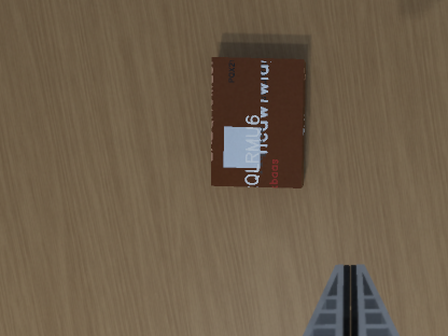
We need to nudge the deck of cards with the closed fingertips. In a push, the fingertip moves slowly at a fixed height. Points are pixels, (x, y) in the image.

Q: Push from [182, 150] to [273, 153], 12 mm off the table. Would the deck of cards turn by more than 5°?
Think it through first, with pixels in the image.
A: In the image, it goes mostly right.
The center of mass is at [259, 123].
The push's line passes below the center of mass.
Pushing right, below the center of mass, turns it counterclockwise.
Answer: Yes.
